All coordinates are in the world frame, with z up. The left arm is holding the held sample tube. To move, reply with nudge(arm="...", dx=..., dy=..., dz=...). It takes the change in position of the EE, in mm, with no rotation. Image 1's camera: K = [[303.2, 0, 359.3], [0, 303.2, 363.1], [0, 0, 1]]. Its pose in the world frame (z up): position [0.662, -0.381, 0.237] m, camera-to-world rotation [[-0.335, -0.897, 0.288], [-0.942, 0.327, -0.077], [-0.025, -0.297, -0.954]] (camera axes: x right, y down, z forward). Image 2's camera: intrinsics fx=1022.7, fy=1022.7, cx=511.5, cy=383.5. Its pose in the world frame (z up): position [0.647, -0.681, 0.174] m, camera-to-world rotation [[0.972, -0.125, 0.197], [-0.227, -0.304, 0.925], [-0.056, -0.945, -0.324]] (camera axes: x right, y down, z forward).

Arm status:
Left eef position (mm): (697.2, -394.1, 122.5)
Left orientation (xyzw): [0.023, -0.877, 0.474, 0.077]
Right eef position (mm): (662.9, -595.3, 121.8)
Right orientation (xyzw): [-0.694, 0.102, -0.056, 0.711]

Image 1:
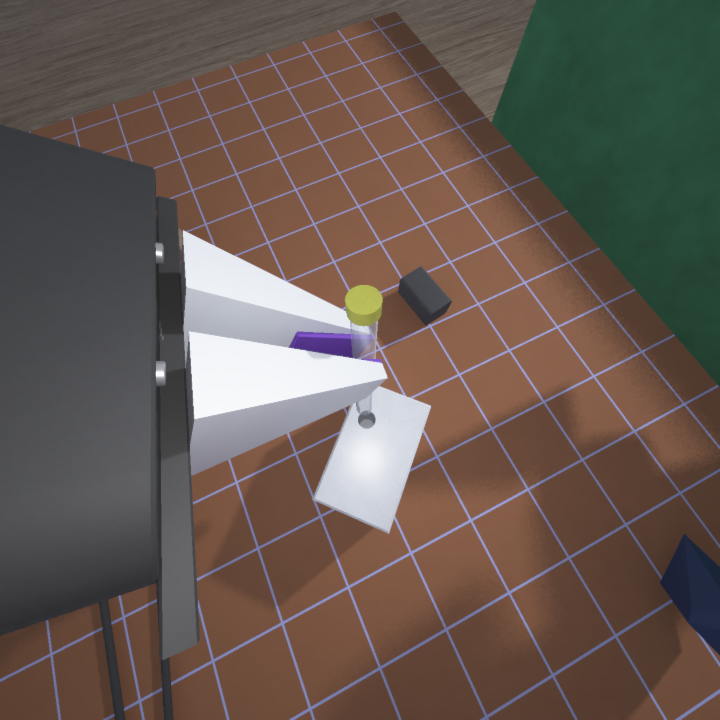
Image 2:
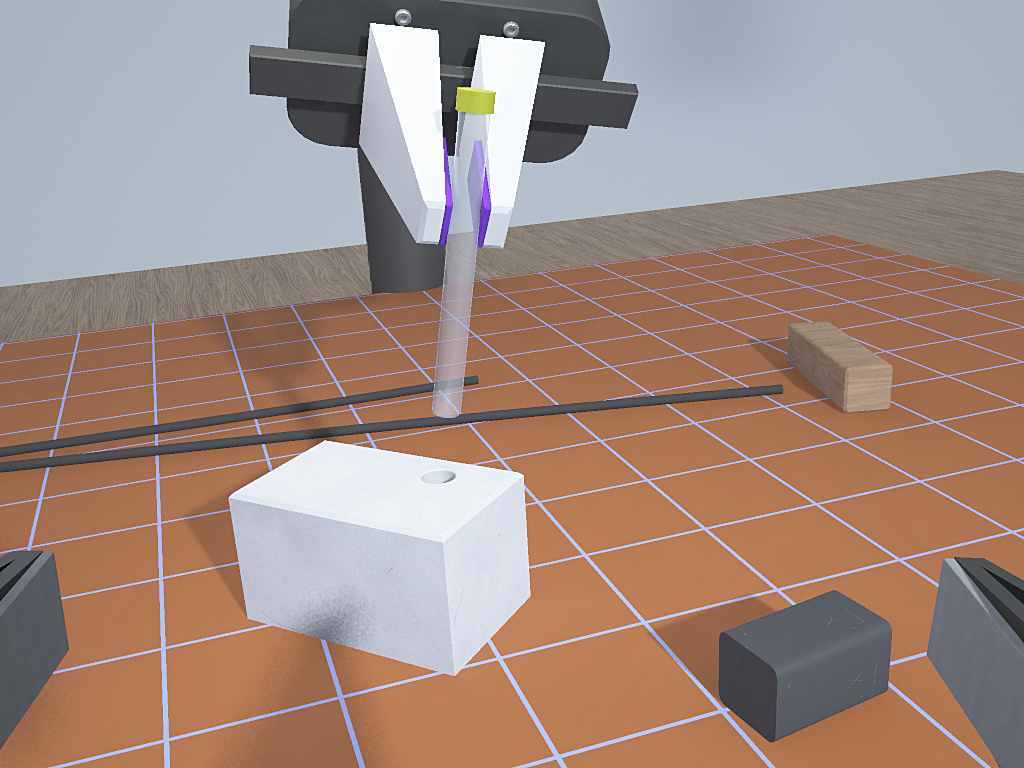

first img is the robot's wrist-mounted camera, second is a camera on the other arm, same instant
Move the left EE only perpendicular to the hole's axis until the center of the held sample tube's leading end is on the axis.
nudge(arm="left", dx=-4.1, dy=0.1, dz=0.0)
